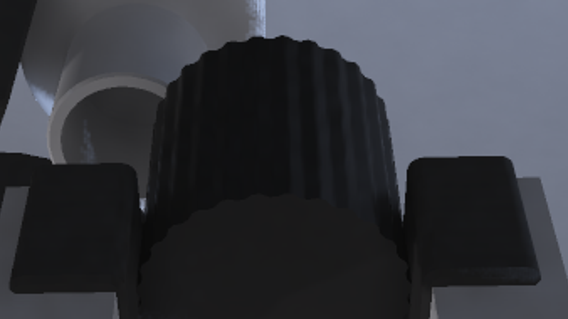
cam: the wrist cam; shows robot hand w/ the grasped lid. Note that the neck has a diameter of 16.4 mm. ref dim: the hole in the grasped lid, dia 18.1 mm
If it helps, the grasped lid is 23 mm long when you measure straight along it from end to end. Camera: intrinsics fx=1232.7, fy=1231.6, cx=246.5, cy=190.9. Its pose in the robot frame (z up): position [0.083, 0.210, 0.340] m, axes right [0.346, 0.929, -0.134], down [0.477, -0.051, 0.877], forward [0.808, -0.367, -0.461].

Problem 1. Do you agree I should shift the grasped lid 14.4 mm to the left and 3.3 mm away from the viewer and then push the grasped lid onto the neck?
Not yet. Swing the grasped lid's tail end 6° toward the viewer, pivoting on its leading end. Then make that move, and guide it straight on.

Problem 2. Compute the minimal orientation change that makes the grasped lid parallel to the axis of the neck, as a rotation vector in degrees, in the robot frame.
[-2, -6, 1]

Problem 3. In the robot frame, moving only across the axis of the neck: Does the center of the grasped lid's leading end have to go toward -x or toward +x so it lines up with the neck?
-x

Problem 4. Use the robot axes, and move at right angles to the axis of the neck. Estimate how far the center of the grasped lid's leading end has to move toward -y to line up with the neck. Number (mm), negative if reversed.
14.1

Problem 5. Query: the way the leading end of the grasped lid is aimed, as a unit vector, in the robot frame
[0.32, -0.25, -0.91]
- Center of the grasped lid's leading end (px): [271, 135]
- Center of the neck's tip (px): [126, 144]
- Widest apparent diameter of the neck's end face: 162 px
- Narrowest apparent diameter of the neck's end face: 136 px
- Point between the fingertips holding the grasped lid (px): [272, 231]
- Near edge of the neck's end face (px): [129, 73]
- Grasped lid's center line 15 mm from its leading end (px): [272, 235]
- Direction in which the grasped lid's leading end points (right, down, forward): [0.01, -0.64, 0.77]
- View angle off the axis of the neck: 32°
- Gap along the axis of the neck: 1.4 mm
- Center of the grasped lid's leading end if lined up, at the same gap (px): [125, 151]
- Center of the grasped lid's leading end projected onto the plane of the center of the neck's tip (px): [271, 128]
